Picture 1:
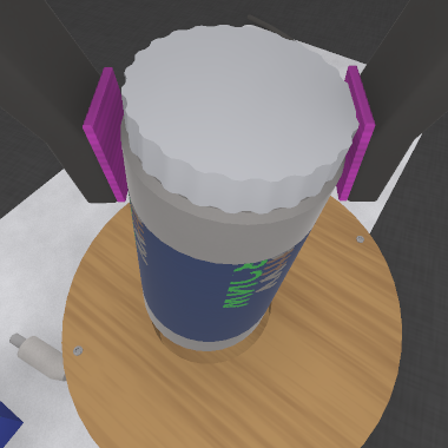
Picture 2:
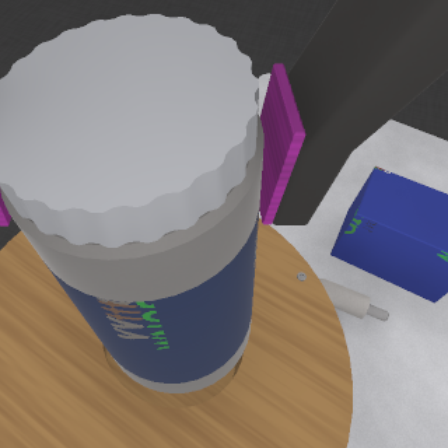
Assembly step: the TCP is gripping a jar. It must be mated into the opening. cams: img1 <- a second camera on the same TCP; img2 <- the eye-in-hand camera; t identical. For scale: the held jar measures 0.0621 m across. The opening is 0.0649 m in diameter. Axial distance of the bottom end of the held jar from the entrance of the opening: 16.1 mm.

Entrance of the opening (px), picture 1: (211, 297)
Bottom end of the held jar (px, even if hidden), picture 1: (207, 285)
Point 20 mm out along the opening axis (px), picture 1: (208, 282)
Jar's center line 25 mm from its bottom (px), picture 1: (211, 263)
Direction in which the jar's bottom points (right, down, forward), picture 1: [-0.14, 0.63, 0.76]
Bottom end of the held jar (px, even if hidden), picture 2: (176, 316)
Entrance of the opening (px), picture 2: (173, 330)
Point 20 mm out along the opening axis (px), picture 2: (175, 313)
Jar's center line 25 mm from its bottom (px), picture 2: (169, 292)
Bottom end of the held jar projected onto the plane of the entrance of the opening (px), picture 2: (174, 330)
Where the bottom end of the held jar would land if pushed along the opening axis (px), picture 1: (209, 297)
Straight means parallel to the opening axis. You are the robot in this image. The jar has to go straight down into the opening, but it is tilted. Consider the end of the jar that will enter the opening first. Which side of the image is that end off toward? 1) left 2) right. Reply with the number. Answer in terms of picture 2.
2
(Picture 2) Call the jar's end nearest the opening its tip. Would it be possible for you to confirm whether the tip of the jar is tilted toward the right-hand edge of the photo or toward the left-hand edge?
It is tilted toward the right-hand edge.
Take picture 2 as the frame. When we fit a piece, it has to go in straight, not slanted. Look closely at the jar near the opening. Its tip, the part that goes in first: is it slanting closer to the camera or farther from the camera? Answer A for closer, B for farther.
B
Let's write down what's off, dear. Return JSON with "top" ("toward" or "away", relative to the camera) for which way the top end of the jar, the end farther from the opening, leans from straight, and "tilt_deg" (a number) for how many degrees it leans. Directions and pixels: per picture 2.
{"top": "toward", "tilt_deg": 2}
